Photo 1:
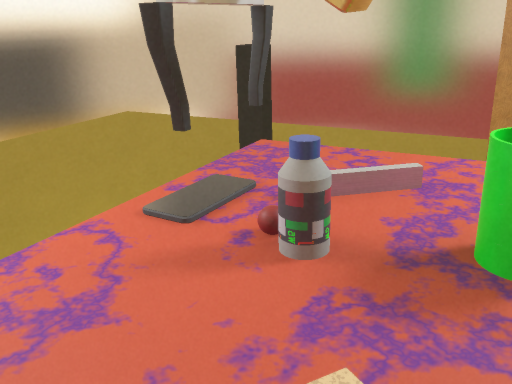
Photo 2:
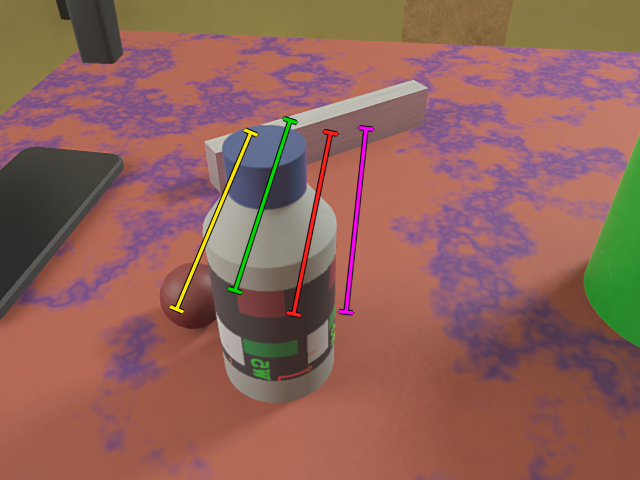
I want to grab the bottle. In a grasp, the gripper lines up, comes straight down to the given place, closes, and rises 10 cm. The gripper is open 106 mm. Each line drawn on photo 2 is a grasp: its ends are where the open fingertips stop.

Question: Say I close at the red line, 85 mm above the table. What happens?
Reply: It slips out of the fingers as they lift.
